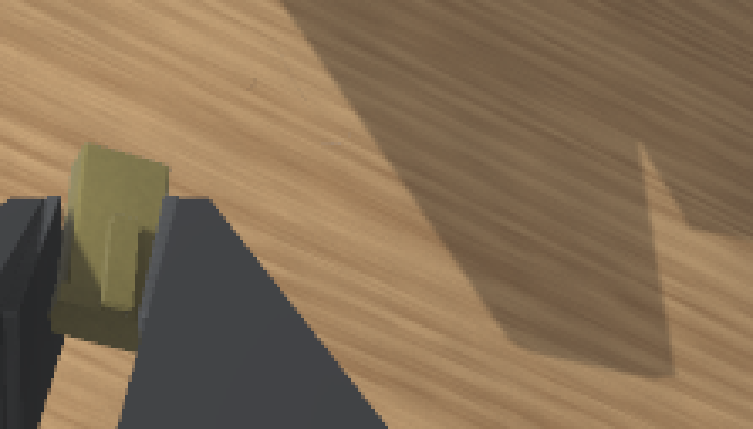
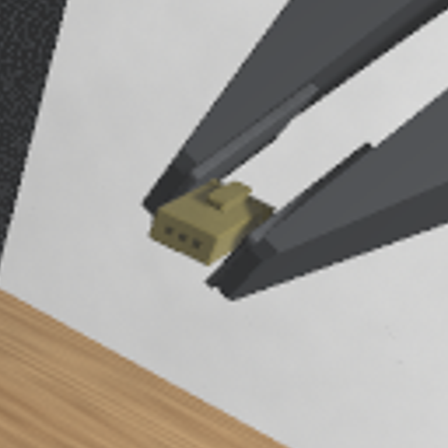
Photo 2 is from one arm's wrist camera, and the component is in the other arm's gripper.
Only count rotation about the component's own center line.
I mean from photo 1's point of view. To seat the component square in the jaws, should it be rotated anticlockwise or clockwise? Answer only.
Anticlockwise
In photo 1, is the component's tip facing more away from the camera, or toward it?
Away
